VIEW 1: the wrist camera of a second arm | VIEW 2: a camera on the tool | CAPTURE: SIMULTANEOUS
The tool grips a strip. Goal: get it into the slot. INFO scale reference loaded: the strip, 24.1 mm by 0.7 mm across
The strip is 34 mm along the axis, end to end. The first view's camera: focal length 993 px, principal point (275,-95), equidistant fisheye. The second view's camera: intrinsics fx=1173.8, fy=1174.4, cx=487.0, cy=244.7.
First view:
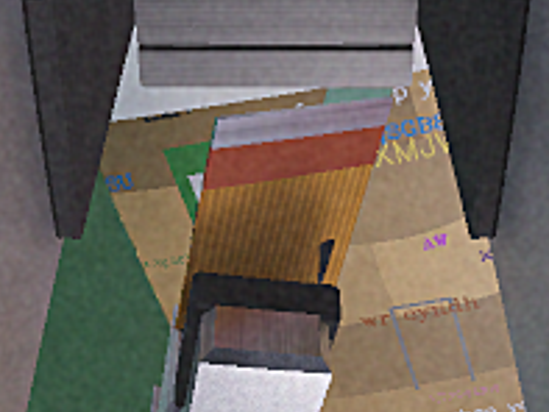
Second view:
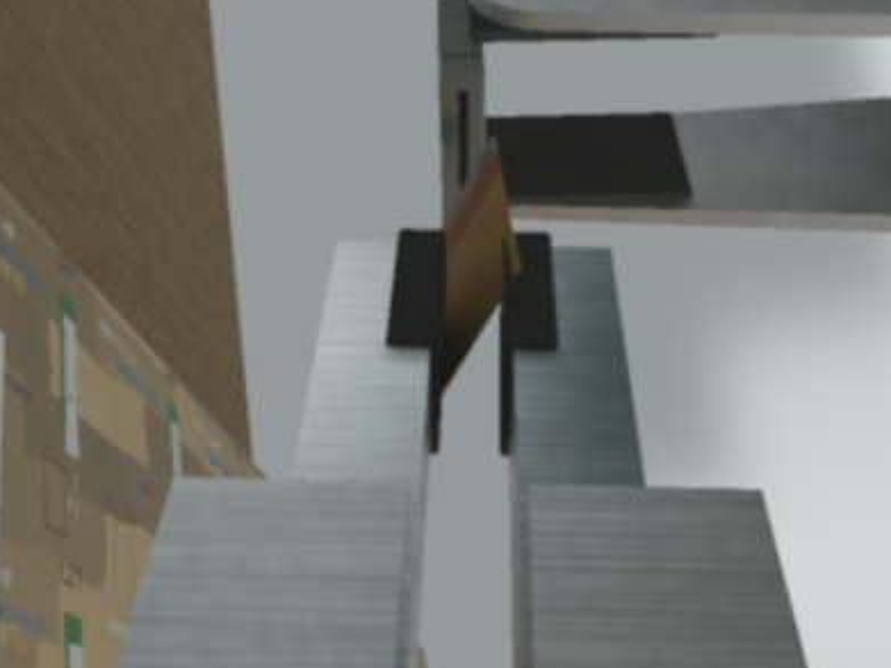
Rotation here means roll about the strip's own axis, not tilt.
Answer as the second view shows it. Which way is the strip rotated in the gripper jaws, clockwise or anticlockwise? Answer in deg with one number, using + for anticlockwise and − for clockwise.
-26
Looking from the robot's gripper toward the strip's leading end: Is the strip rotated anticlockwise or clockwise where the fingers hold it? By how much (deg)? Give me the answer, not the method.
Clockwise, 26°
